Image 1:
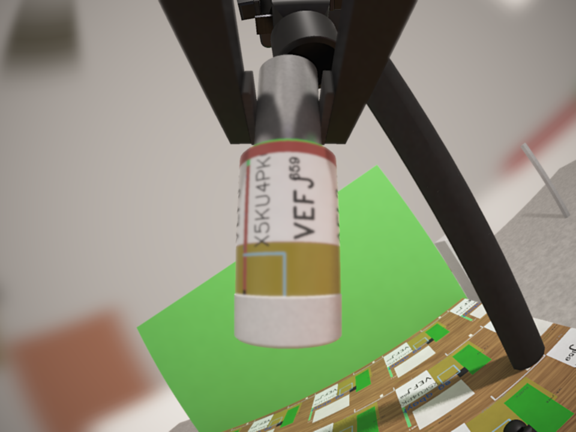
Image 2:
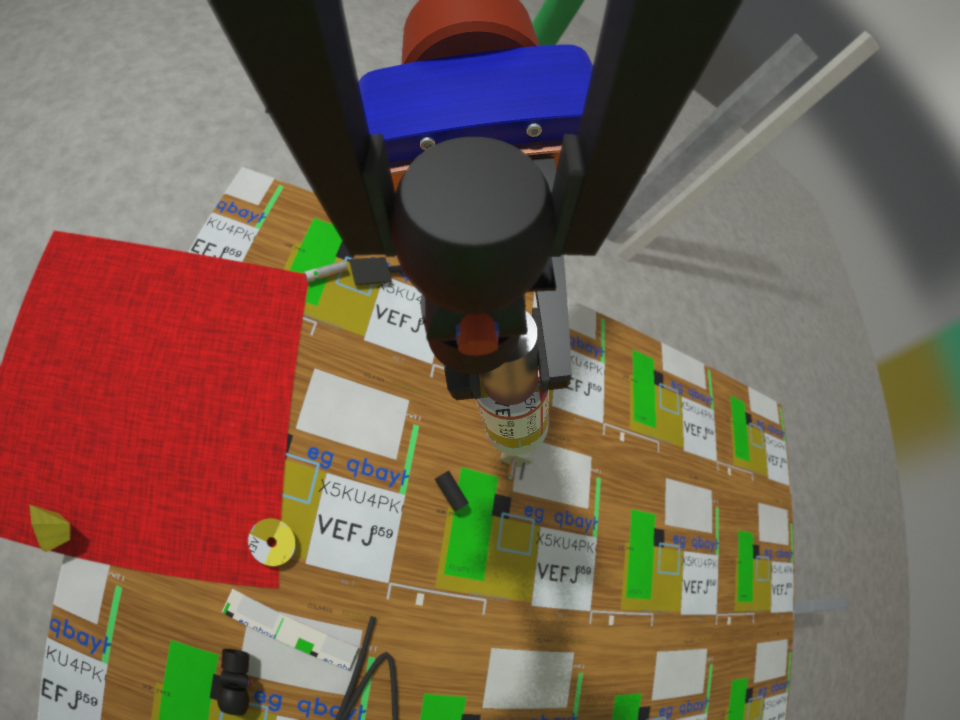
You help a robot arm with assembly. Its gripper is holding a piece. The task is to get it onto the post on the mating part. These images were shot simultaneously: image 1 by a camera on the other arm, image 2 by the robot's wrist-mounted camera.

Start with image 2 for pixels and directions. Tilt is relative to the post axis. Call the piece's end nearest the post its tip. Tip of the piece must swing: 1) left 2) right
2
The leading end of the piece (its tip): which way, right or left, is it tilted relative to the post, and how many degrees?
Left, 6°
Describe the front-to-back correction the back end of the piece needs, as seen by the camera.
Leaning away from the camera
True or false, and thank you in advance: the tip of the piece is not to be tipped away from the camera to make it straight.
True
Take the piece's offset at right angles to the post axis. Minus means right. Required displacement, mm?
-6.9 mm
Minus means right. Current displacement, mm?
6.9 mm
